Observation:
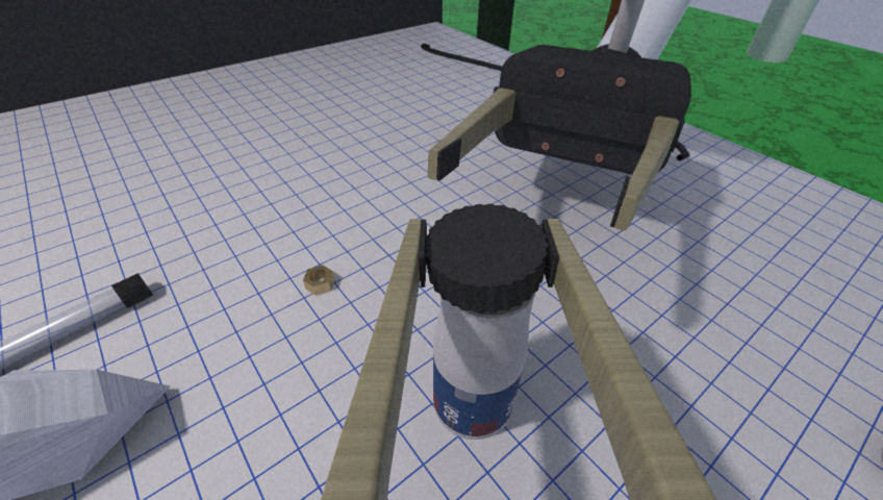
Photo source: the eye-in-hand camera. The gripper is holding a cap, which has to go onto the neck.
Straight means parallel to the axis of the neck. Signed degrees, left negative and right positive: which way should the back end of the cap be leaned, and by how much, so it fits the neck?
+4.8°
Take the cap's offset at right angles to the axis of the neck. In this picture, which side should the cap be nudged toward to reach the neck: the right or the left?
It should be nudged toward the right.
